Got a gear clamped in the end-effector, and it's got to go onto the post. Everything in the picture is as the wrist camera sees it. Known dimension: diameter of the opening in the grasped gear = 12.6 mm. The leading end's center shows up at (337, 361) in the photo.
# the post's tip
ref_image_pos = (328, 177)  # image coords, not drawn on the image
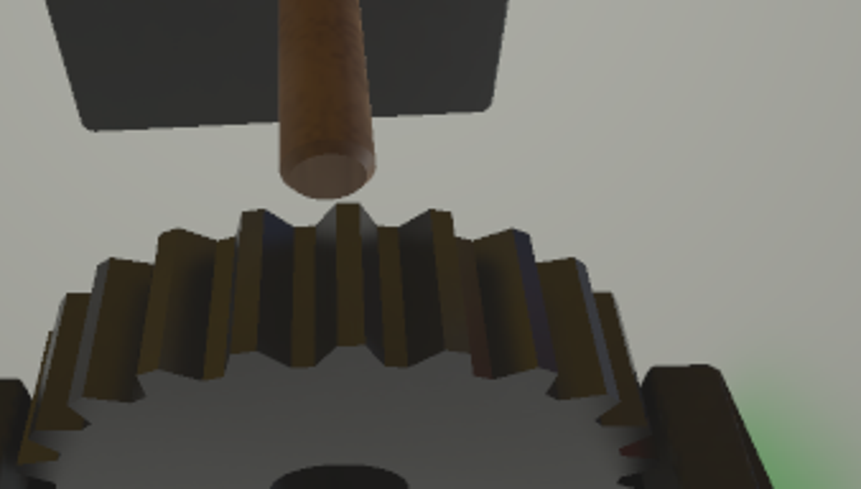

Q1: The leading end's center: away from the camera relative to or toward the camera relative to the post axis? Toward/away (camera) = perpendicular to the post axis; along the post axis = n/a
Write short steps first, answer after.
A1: Leading end at (337, 361), post at (328, 177)
Gap along the axis ≈ 22.1 mm
Pushed straight on, it lands at (327, 170)
Its miss has a component of 7.3 px toward the camera
Scale that way ≈ 4.83 px/mm
Offset = 7.3 / 4.83 = 1.5 mm
Answer: toward
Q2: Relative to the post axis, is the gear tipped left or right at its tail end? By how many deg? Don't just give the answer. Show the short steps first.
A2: Leading end at (337, 361)
10 mm back along its center line: (339, 476)
If it were straight, that would be at (343, 475)
The difference has a component of 4.6 px left
At about 10.91 px/mm, that's 4.6 / 10.91 = 0.4 mm
Its tail end leans asin(0.4 / 10) = 2° that way, so its leading end points right
Answer: left, 2°
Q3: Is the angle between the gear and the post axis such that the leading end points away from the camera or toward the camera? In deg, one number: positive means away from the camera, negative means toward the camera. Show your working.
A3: Leading end at (337, 361)
10 mm back along its center line: (339, 476)
If it were straight, that would be at (343, 475)
The difference has a component of 0.2 px away from the camera
At about 4.1 px/mm, that's 0.2 / 4.1 = 0.0 mm
Its tail end leans asin(0.0 / 10) = 0° that way
Answer: 0
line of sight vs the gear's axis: 67°
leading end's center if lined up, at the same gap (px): (338, 368)
